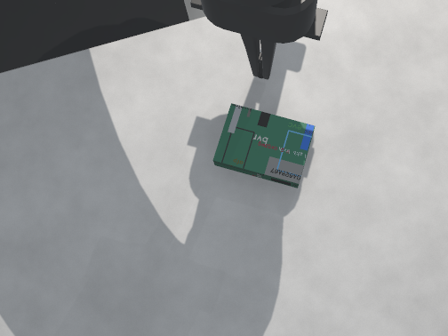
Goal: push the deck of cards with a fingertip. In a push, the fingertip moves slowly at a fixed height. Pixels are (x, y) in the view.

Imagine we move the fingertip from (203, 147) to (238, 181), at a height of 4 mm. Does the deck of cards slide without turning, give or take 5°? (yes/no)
no
